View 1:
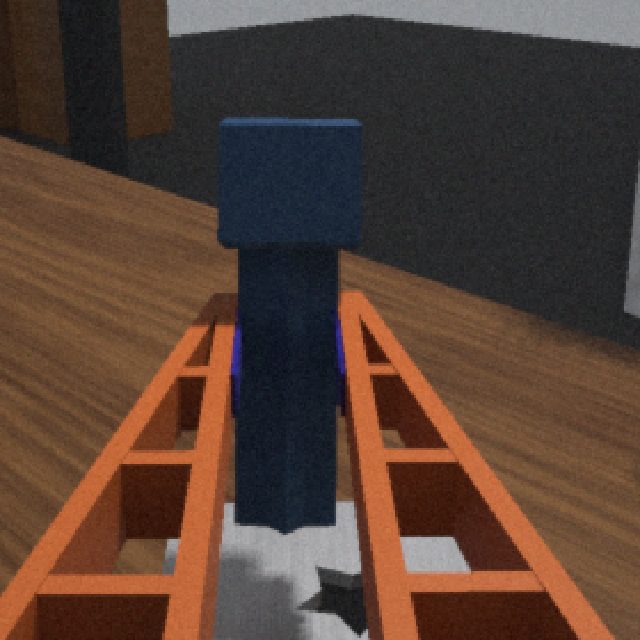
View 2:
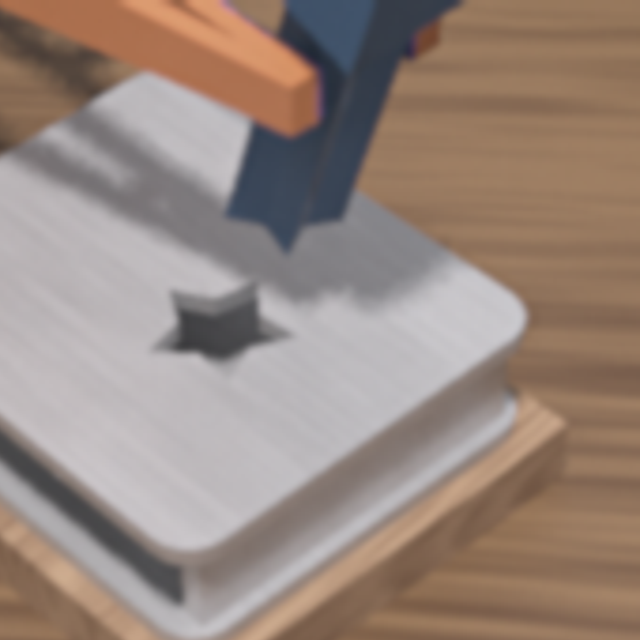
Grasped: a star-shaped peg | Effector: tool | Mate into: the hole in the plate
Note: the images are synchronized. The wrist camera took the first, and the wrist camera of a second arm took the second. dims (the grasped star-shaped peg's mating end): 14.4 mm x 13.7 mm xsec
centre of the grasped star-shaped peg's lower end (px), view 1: (285, 521)
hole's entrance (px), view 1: (355, 595)
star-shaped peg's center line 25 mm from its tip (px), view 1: (287, 347)
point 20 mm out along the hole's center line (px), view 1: (356, 477)
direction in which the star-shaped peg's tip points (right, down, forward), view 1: [-0.01, 1.00, 0.02]
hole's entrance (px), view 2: (219, 327)
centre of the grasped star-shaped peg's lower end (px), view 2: (281, 202)
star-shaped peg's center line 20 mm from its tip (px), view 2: (317, 93)
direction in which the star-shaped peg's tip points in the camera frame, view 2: [-0.13, 0.32, 0.94]
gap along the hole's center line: 12.9 mm
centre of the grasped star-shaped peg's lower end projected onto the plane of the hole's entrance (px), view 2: (282, 287)
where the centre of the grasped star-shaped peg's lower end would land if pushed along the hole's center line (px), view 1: (286, 596)
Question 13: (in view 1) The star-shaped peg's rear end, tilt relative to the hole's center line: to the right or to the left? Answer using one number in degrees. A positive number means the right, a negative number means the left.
1
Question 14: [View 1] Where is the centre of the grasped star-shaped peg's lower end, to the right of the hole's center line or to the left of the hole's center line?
left
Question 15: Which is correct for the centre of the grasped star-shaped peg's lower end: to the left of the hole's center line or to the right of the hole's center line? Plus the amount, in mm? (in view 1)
10.2 mm left
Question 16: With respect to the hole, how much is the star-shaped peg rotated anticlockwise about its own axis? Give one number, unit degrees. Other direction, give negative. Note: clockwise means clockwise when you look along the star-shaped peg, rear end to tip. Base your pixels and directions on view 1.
-1
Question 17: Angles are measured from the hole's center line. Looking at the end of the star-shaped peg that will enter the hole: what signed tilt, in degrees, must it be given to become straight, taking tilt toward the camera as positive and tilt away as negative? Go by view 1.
-19°
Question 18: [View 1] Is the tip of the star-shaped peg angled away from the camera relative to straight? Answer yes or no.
no
